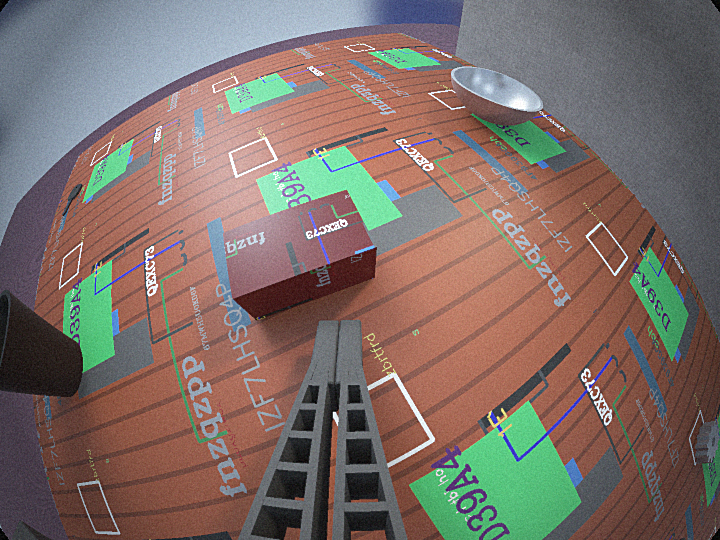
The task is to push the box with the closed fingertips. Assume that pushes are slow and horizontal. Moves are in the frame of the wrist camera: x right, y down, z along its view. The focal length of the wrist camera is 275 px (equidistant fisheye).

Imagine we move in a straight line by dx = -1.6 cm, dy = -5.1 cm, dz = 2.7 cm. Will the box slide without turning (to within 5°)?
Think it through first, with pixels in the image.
The push goes from [340, 335] to [316, 232].
In the image, it goes mostly up.
The center of mass is at [299, 255]. Projected to the push's height, it's at [302, 262].
The push's line passes right of the center of mass.
Pushing up, right of the center of mass, turns it counterclockwise.
Answer: No
